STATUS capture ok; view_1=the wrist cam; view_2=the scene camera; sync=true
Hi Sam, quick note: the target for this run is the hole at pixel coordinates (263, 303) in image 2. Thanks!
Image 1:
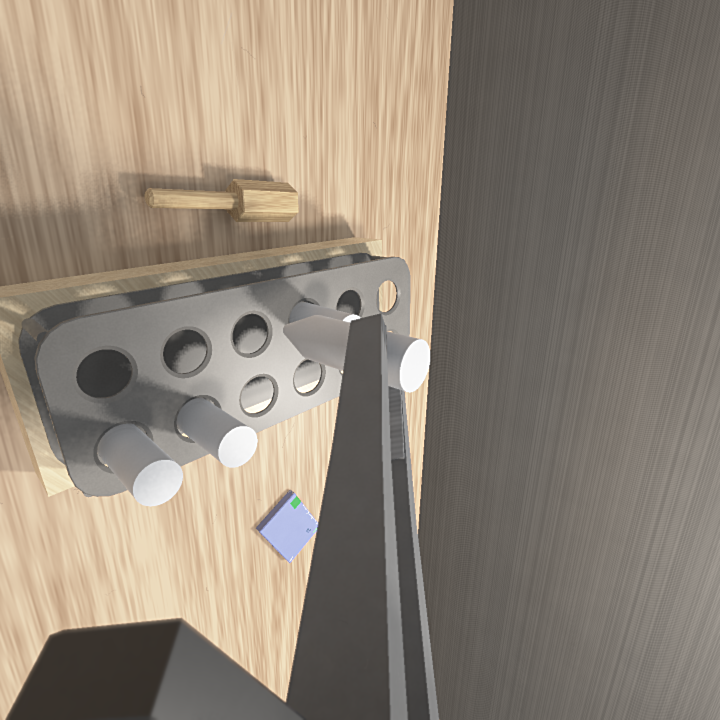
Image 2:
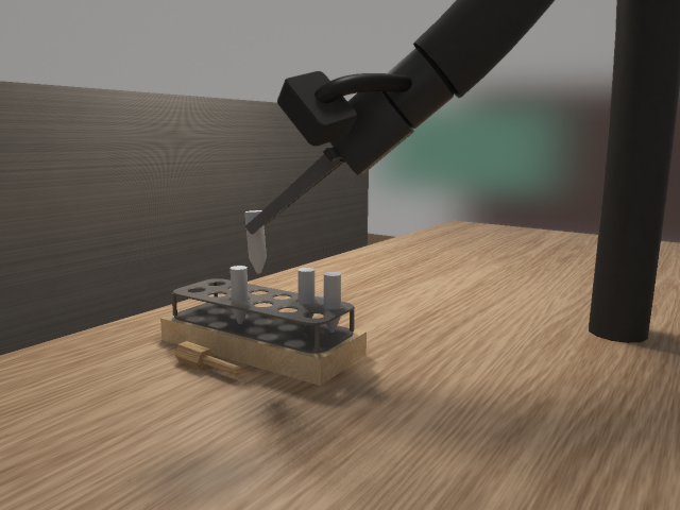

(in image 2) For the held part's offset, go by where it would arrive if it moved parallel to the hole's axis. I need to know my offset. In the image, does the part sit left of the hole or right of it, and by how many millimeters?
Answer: Left of it, 3.4 mm

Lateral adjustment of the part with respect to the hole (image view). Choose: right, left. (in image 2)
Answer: Right

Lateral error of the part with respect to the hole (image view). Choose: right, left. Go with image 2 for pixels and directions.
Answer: Left

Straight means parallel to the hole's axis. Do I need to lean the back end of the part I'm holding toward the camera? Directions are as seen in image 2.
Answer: Yes.

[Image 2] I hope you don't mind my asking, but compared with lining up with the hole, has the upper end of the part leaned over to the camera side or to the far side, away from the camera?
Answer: Far side

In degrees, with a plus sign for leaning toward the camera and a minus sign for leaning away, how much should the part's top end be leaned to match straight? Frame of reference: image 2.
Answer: +4.0°

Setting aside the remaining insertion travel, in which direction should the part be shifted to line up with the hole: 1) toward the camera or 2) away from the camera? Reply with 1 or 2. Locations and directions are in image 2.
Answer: 2

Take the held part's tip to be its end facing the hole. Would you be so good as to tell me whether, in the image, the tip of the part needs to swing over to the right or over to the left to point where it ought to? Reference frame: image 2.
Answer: It needs to swing 3.6° over to the left.

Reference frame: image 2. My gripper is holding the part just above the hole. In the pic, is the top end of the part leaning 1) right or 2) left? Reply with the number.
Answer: 2

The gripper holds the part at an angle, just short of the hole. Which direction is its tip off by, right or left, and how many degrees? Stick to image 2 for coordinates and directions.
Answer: Right, 3.6 degrees
